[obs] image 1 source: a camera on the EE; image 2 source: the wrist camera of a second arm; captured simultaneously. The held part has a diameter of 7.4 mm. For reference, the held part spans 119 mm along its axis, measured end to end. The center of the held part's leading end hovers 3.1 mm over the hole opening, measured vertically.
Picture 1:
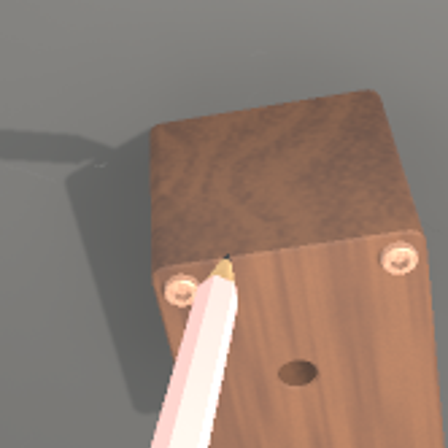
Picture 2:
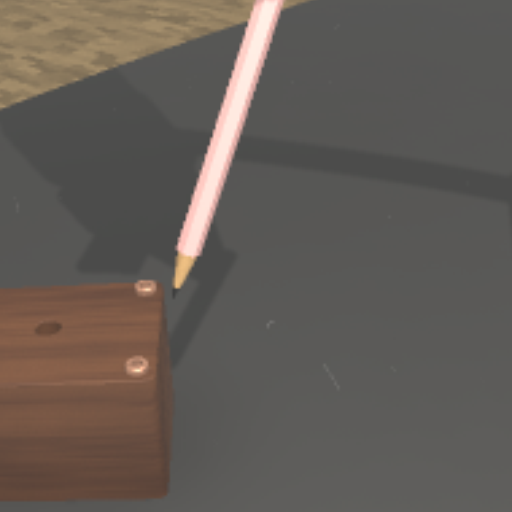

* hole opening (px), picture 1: (297, 375)
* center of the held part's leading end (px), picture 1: (227, 255)
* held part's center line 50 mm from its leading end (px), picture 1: (192, 398)
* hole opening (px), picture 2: (47, 327)
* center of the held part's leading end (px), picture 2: (172, 298)
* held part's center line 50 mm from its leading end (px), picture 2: (221, 149)
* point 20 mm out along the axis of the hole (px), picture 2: (37, 271)
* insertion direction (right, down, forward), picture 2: [0.10, 0.84, 0.54]
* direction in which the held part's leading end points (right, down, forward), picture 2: [-0.27, 0.86, 0.44]
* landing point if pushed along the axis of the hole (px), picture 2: (173, 306)
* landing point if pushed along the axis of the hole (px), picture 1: (226, 244)

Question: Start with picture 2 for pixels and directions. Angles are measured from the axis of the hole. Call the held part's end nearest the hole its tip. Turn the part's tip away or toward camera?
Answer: away

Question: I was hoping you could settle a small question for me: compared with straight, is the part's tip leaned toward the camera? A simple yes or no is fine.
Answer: Yes

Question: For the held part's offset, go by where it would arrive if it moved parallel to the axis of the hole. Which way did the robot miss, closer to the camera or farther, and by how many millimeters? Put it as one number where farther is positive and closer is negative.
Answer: +2 mm

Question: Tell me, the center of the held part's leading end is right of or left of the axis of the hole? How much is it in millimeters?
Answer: right, 39 mm

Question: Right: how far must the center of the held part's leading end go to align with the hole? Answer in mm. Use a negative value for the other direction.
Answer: -39

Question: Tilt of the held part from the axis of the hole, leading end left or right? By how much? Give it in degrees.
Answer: left, 21 degrees

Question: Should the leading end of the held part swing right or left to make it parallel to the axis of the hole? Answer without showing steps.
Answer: right

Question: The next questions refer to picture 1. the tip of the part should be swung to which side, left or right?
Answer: left

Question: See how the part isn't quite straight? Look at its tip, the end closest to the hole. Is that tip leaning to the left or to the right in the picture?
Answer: Right
